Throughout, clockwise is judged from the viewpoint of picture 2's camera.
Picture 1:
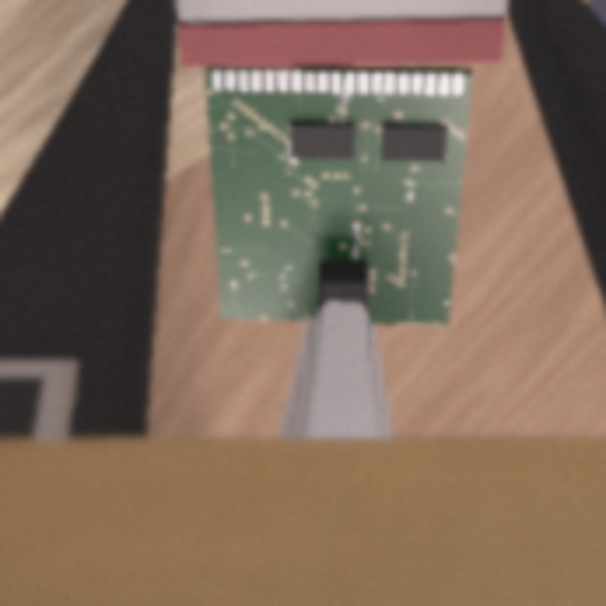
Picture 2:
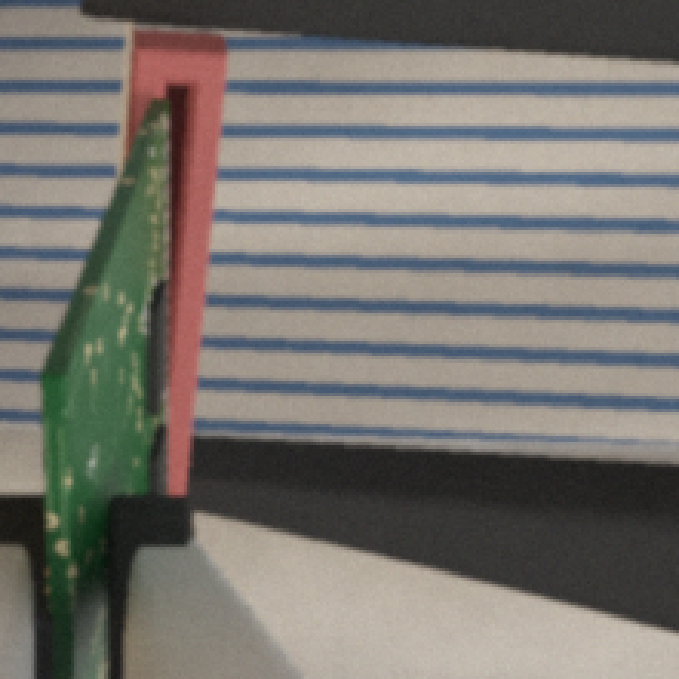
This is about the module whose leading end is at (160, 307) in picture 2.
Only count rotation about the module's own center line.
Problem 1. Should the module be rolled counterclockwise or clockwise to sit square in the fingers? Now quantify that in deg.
clockwise, 1 degree
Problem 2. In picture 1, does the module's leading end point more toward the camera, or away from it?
toward
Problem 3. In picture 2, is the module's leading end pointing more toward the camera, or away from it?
away
